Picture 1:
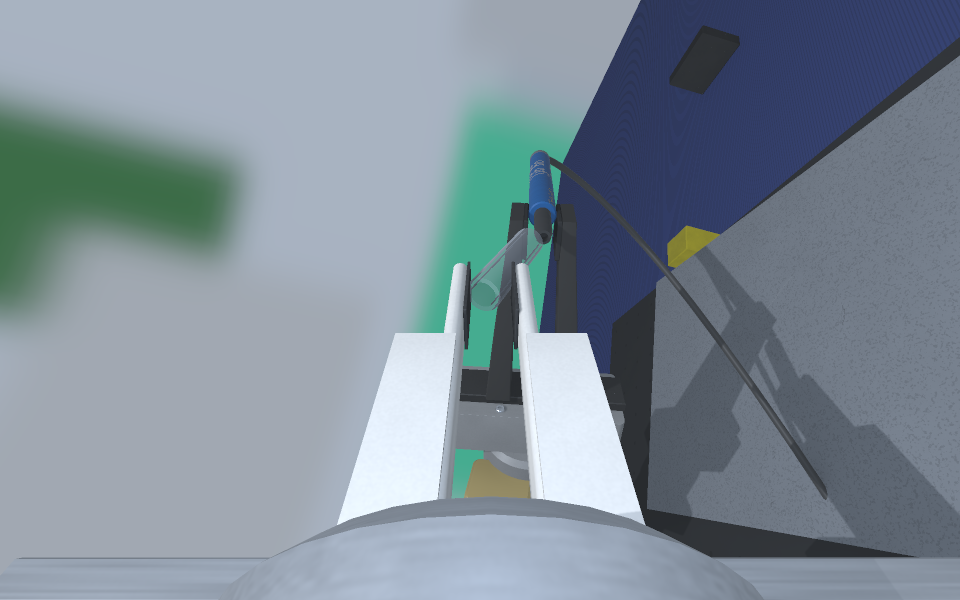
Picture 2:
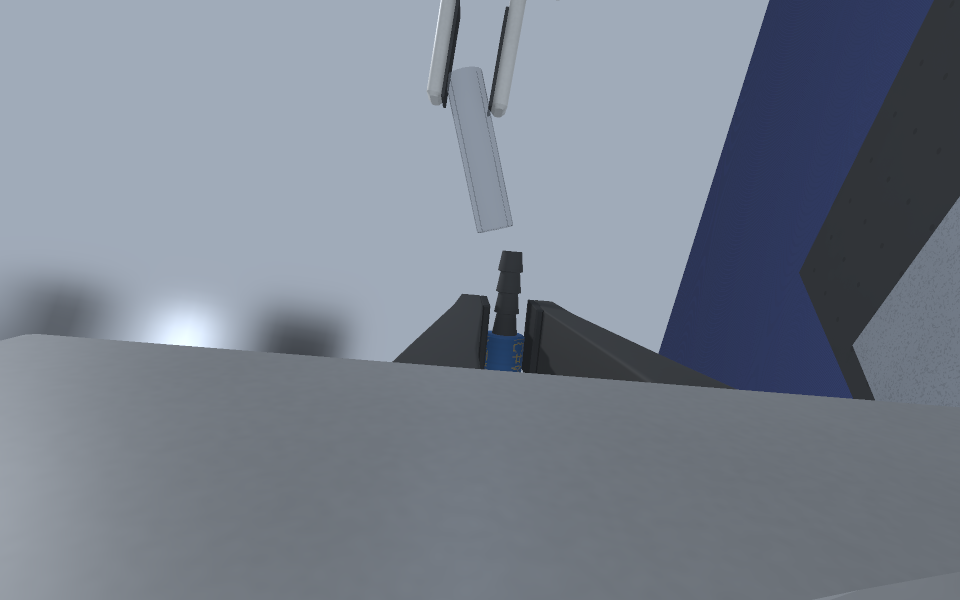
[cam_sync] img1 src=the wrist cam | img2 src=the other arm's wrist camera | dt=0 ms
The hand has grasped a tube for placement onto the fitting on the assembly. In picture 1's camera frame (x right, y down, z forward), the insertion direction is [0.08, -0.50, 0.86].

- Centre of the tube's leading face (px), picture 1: (529, 241)
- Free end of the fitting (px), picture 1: (543, 237)
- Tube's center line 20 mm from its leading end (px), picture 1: (511, 261)
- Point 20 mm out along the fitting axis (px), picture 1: (544, 258)
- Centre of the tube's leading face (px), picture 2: (495, 229)
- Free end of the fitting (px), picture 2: (512, 251)
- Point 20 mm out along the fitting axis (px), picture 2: (518, 184)
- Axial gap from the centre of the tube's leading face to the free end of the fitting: 6.1 mm
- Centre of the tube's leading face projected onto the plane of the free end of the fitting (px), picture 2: (493, 249)
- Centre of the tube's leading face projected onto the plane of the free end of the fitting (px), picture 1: (529, 235)

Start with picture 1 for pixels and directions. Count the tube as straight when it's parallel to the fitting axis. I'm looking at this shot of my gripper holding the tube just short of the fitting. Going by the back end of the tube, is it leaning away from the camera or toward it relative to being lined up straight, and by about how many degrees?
Toward the camera, 2°

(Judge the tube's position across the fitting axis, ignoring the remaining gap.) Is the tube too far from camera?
No

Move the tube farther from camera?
Yes

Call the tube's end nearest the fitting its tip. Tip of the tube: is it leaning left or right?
Right.

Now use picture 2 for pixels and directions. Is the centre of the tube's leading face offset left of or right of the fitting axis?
Left

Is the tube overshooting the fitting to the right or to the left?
left
